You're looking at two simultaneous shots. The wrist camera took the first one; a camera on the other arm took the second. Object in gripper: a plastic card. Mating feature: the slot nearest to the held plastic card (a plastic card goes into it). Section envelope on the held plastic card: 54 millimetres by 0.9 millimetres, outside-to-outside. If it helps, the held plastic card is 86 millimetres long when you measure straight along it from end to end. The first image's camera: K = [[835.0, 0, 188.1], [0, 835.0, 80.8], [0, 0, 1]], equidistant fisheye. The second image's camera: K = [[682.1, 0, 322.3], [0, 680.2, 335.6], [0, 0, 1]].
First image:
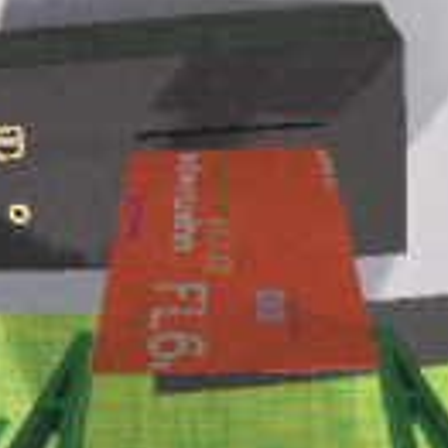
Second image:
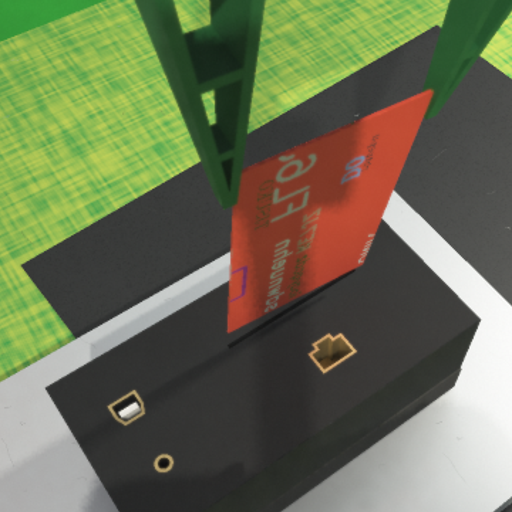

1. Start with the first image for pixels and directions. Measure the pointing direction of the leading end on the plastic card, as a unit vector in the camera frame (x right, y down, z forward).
[0.03, -0.41, 0.91]
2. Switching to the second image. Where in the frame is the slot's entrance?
(293, 306)
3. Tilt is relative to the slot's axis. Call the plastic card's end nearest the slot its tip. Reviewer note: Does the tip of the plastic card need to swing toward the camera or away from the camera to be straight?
The tip needs to swing 6° toward the camera.
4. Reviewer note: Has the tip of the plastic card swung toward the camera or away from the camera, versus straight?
The tip has swung 6° away from the camera.
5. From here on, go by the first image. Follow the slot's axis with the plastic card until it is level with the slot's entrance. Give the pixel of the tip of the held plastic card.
(230, 139)
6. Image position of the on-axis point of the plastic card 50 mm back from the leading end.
(231, 259)
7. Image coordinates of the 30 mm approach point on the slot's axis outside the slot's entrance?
(224, 168)
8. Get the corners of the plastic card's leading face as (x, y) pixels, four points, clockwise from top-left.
(134, 152), (321, 146), (321, 149), (135, 155)
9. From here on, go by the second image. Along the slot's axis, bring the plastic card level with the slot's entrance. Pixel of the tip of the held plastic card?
(298, 312)
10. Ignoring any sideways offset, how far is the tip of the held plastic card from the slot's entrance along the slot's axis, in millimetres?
10.3 mm
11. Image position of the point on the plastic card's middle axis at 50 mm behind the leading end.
(317, 216)
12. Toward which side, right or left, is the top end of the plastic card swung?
right
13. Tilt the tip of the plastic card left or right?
Right
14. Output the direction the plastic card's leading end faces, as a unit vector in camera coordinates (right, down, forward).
[-0.14, 0.39, 0.91]
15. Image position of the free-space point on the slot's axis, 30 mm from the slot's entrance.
(291, 257)
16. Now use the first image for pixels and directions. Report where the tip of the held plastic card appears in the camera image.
(228, 151)
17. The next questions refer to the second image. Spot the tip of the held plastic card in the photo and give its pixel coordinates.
(297, 296)
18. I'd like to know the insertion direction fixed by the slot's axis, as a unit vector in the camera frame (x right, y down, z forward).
[-0.01, 0.48, 0.88]
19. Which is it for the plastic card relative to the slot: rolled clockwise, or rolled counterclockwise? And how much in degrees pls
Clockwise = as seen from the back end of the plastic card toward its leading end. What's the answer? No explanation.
Clockwise, 3 deg
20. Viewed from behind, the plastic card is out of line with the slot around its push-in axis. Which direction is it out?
Clockwise
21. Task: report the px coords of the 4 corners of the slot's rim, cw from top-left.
(228, 344), (351, 268), (354, 271), (231, 347)
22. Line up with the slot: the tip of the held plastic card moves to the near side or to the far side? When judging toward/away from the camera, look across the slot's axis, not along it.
Far side
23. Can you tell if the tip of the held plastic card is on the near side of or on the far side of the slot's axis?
Near side
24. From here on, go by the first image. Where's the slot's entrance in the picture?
(229, 130)
